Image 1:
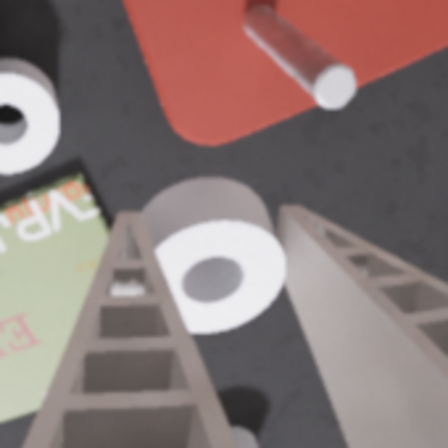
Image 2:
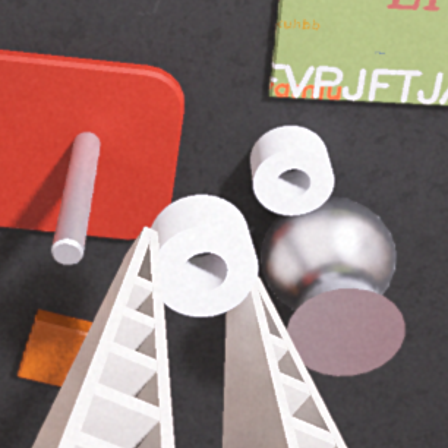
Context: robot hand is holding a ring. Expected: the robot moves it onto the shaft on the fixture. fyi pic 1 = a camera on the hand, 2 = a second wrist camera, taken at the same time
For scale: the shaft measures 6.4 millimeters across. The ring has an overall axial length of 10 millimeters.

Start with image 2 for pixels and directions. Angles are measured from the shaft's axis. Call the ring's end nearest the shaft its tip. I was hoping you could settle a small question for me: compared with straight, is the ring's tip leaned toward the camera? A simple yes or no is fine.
No
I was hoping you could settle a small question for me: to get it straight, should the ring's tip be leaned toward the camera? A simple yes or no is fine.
Yes
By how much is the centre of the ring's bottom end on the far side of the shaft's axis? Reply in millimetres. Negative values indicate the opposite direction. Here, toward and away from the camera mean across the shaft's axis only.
-10.1
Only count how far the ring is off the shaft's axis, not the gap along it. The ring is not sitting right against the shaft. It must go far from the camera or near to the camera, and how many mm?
Far from the camera, by 10.1 mm.
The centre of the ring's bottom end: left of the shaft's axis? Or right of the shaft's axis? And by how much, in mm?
Right, 25.4 mm
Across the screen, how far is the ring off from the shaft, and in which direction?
25.4 mm to the right
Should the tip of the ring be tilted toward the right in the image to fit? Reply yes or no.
yes
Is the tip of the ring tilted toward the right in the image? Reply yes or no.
no
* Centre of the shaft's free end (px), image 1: (336, 87)
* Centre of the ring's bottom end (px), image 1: (200, 233)
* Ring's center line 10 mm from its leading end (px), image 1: (212, 280)
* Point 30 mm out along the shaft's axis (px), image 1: (439, 178)
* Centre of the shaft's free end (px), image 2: (66, 253)
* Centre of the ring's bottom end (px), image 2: (198, 238)
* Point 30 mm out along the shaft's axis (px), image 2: (43, 381)
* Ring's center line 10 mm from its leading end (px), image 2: (204, 271)
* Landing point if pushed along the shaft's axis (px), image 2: (198, 223)
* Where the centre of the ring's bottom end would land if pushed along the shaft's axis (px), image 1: (194, 218)
